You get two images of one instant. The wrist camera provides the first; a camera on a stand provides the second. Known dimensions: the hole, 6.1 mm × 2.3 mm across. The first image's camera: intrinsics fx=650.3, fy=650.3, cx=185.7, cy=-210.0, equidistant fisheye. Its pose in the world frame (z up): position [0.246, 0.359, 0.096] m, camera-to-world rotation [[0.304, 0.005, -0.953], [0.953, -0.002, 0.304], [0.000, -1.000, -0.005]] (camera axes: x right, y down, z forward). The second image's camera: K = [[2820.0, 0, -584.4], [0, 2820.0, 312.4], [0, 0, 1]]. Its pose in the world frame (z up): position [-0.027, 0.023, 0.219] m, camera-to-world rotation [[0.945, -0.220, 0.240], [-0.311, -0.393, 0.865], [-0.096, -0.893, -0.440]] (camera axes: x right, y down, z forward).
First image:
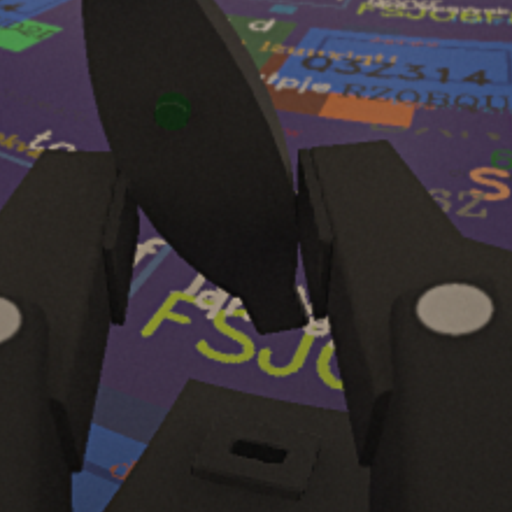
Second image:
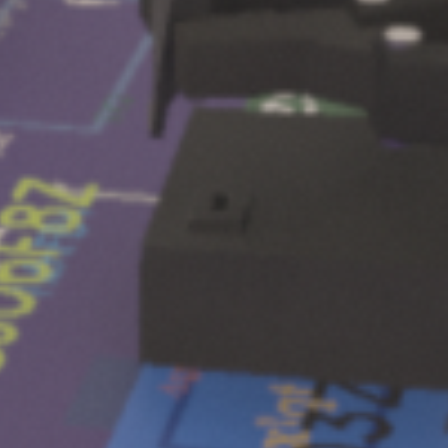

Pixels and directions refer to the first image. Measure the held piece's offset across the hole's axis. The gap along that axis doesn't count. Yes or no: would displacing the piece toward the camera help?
Yes
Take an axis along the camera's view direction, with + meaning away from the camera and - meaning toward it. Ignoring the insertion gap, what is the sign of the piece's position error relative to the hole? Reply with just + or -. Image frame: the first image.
+
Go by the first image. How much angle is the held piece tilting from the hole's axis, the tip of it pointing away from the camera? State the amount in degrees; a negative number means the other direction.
6.8
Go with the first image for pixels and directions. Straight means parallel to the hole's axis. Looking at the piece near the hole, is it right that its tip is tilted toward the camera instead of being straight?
No
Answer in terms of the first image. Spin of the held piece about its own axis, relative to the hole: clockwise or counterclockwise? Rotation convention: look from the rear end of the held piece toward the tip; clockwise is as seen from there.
counterclockwise
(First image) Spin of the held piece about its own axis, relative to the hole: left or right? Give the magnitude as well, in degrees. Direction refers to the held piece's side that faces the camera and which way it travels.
right, 15.7°
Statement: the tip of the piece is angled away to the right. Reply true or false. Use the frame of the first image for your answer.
true
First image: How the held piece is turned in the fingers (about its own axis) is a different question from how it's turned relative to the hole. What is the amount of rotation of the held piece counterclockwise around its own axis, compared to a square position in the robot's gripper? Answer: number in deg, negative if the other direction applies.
-4.4
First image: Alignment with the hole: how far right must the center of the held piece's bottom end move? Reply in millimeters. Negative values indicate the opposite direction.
-1.0
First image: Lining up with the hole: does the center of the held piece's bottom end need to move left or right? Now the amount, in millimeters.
left, 1.0 mm
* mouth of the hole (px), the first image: [258, 451]
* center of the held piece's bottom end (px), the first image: [283, 324]
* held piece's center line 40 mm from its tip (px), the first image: [156, 41]
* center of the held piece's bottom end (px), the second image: [154, 126]
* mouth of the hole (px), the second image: [220, 201]
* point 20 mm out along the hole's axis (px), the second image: [224, 85]
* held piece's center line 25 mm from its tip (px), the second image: [179, 4]
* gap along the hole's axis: 12.9 mm
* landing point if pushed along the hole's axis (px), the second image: [153, 200]
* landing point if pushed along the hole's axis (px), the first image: [275, 387]
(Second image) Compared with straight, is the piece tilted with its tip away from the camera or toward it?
It's tilted with its tip away from the camera.
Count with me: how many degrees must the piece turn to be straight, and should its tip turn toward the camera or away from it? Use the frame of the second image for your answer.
18.0 degrees, toward the camera.
